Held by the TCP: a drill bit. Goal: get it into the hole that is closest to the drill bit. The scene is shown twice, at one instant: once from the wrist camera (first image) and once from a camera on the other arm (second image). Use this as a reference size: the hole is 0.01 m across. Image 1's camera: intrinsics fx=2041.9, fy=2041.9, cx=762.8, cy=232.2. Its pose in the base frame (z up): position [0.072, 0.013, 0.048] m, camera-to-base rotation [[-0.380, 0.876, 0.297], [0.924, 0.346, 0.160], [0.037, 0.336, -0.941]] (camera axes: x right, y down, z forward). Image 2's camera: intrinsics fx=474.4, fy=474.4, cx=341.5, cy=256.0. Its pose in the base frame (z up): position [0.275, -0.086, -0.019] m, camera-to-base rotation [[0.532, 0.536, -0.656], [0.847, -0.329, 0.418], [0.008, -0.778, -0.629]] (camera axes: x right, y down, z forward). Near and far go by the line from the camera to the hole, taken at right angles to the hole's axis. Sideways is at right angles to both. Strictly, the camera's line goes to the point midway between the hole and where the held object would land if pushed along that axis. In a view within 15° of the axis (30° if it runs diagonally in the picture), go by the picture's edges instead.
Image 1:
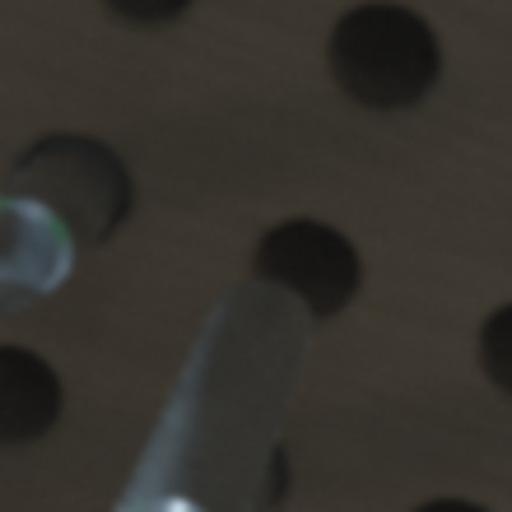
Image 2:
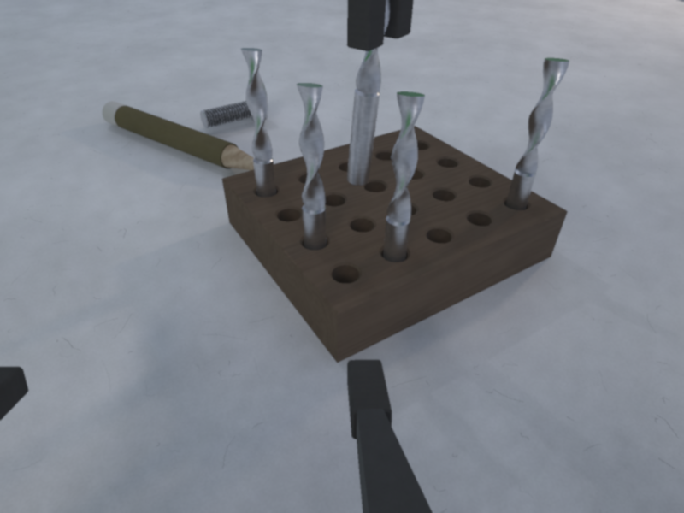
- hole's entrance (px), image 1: (304, 273)
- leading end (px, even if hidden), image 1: (264, 320)
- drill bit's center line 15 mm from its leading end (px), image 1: (226, 409)
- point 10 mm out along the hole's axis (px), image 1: (284, 314)
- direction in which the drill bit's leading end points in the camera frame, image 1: [-0.03, -0.41, 0.91]
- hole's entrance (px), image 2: (362, 223)
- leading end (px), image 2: (357, 181)
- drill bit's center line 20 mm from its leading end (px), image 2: (362, 132)
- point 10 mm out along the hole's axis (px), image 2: (363, 202)
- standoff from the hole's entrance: 18.6 mm
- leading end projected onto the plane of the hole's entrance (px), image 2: (356, 221)
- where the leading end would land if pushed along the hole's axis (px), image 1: (303, 244)

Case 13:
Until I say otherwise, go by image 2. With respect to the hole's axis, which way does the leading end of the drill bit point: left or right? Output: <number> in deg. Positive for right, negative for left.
-4

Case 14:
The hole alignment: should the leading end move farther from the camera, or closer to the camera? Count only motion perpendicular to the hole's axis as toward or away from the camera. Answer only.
closer

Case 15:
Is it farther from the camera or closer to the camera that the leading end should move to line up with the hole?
closer

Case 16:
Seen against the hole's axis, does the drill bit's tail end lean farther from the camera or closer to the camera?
closer

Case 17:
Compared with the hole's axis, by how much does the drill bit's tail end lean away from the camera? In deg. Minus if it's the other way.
-3

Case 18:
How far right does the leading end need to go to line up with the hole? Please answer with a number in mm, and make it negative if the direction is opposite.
2.4

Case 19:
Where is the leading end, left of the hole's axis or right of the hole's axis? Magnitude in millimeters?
2.4 mm left
